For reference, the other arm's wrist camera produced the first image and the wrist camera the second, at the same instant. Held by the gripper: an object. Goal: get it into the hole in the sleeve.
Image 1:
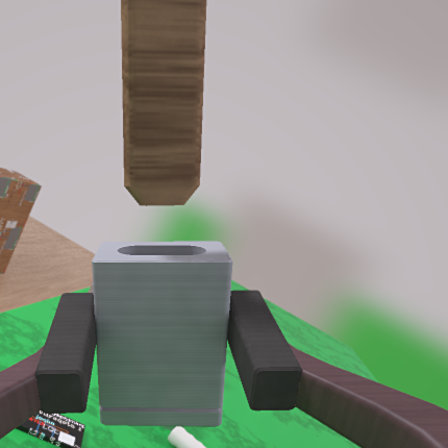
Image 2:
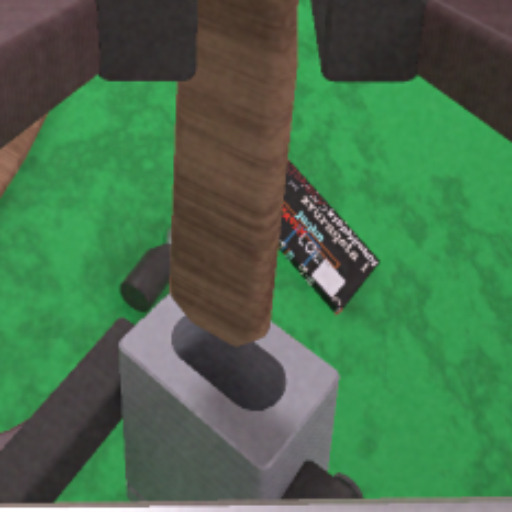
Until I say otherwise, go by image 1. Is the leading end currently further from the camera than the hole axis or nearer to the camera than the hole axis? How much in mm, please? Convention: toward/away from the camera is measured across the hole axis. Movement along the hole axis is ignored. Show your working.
Image 1: leading end at (162, 205), hole at (161, 250)
Image 2: leading end at (217, 325), hole at (227, 358)
Let g be the gap along the axis, d the offset away from image 1's camera, and s the offset to the right in image 1
s ≈ 0.0 mm
In image 1 it looks 9.6 mm out along the axis: 0.97 g + 0.23 d = 9.6
In image 2 it looks -1.7 mm across the axis (right is positive): 0.63 d + 0.78 s = -1.7
Solving: g = 10.5 mm, d = -2.7 mm
Answer: Nearer, 2.7 mm
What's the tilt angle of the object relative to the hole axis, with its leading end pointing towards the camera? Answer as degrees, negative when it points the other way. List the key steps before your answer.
If it were straight, the object would be seen about 82° from end-on
It's seen about 85° from end-on
Its back end leans 85 - 82 = 3° further from the camera, so its leading end points nearer to the camera
Answer: +3
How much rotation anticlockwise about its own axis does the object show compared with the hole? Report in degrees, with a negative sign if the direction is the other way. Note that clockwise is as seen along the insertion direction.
+10
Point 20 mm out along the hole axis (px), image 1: (162, 157)
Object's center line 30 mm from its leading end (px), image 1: (163, 44)
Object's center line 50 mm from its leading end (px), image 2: (236, 48)
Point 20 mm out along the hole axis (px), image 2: (230, 269)
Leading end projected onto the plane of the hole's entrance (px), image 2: (216, 370)
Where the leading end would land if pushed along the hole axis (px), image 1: (161, 252)
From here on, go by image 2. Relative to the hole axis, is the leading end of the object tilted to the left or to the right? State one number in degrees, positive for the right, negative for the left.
-2
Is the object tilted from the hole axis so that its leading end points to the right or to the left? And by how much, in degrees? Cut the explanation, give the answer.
Left, 2 degrees
